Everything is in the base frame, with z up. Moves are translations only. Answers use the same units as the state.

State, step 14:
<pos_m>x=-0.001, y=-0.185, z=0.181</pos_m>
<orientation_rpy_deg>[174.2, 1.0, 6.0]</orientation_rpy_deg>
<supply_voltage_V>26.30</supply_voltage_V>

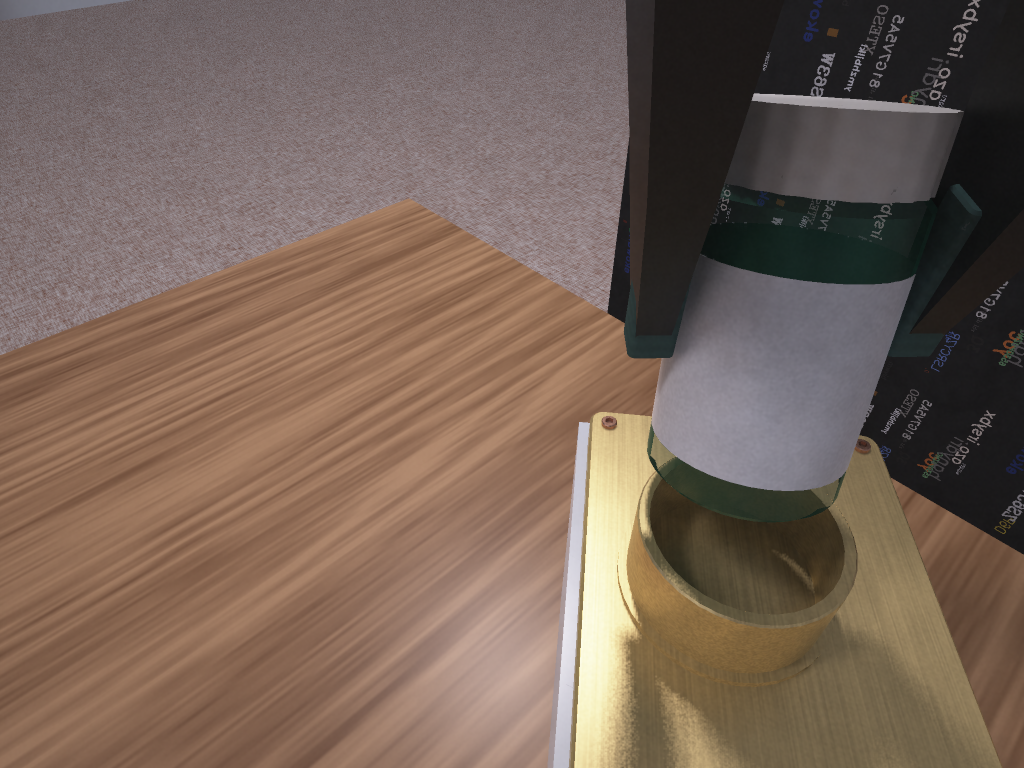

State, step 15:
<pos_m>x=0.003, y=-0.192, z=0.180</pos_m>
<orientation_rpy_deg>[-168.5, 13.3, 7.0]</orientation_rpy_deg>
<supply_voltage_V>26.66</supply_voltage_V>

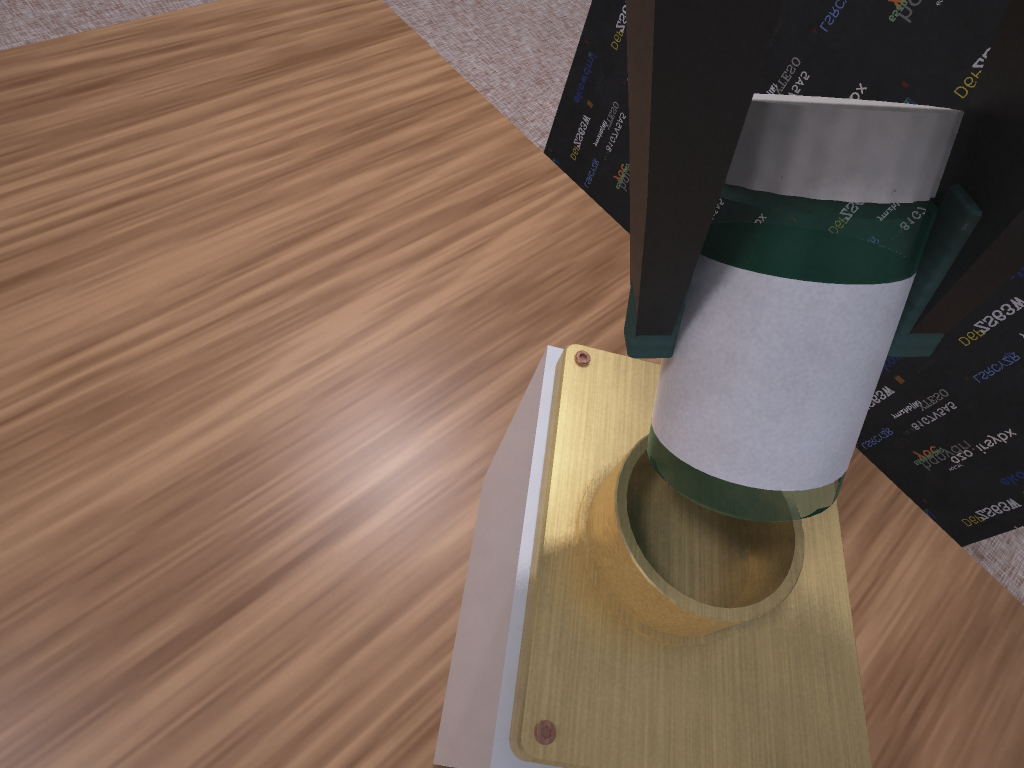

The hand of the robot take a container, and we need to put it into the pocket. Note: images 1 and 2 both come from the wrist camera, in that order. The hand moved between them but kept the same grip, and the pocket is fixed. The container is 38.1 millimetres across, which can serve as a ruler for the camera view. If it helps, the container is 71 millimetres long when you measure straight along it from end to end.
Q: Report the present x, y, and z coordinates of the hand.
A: x=0.003, y=-0.192, z=0.180
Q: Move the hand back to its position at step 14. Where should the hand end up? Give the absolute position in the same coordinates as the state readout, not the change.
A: x=-0.001, y=-0.185, z=0.181
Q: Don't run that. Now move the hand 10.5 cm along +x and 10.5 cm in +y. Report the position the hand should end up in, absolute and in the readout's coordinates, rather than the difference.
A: x=0.108, y=-0.087, z=0.180
